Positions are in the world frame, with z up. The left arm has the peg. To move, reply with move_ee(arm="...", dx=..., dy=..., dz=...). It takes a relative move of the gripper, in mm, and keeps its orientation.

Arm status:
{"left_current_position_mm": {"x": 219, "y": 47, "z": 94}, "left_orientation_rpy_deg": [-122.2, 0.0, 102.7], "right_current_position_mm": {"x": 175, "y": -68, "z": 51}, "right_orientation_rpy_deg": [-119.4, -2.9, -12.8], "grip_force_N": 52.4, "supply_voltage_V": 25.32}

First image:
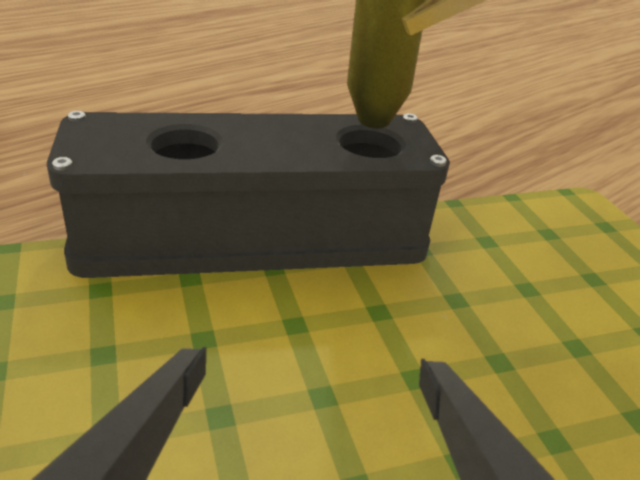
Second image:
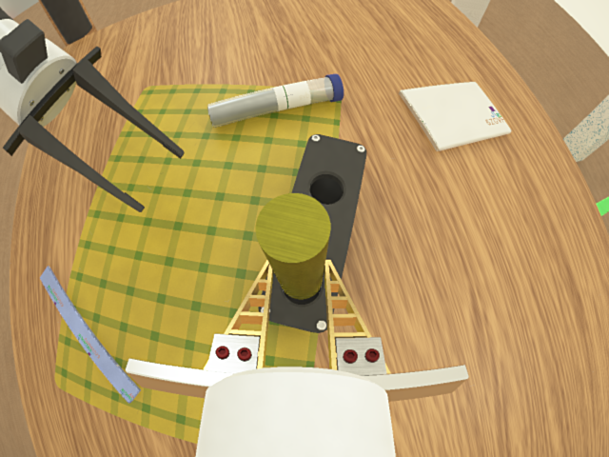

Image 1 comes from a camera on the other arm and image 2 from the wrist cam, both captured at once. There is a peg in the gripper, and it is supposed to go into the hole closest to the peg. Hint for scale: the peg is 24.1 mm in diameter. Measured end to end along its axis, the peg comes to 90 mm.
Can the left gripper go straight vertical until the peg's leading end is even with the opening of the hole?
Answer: move_ee(arm="left", dx=0, dy=0, dz=-9)
